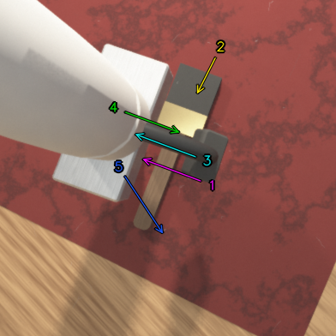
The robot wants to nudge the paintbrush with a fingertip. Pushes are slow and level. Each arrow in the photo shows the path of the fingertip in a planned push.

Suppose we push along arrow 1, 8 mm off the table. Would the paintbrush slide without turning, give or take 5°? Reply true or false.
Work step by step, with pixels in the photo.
The push goes from (200, 180) to (143, 159).
In the photo, it goes mostly left.
The center of mass is at (178, 131).
The push's line passes below the center of mass.
Pushing left, below the center of mass, turns it clockwise.
Answer: false
